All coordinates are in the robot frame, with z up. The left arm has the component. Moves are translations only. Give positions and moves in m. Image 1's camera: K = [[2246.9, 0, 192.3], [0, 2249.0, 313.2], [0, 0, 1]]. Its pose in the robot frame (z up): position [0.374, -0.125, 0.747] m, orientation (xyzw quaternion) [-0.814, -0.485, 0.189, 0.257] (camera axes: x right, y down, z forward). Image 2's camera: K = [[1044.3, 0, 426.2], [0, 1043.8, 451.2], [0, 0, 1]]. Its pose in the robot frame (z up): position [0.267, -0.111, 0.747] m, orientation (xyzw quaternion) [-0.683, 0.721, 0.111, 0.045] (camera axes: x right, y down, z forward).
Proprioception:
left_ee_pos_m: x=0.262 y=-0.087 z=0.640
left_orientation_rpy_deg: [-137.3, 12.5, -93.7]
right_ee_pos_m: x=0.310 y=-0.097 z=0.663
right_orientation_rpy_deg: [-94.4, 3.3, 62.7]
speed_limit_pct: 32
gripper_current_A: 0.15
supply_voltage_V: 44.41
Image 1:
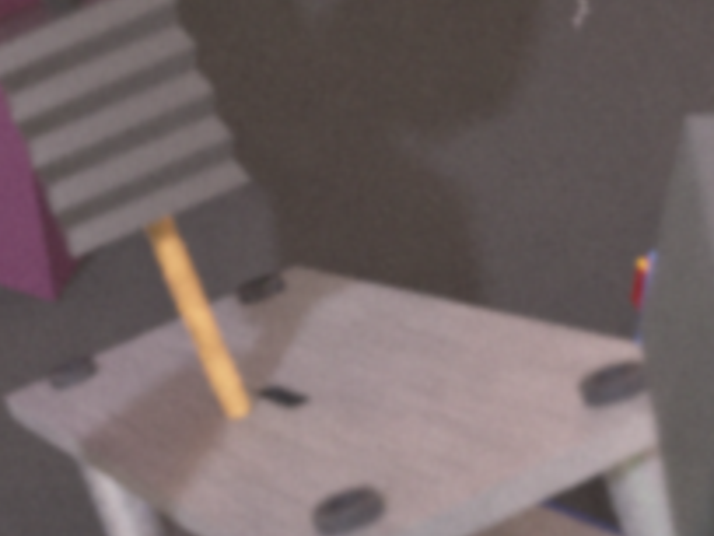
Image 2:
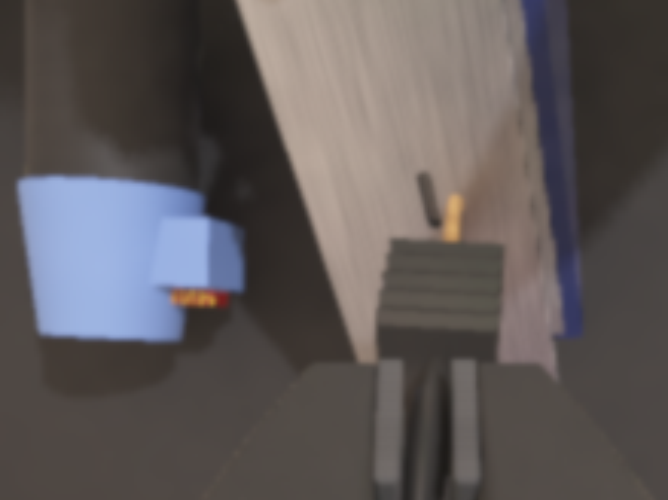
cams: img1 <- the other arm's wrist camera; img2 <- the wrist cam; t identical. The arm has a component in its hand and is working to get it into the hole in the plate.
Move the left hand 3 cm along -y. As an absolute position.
x=0.262 y=-0.117 z=0.640

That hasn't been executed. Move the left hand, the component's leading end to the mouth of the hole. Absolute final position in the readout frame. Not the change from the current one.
x=0.265 y=-0.084 z=0.642
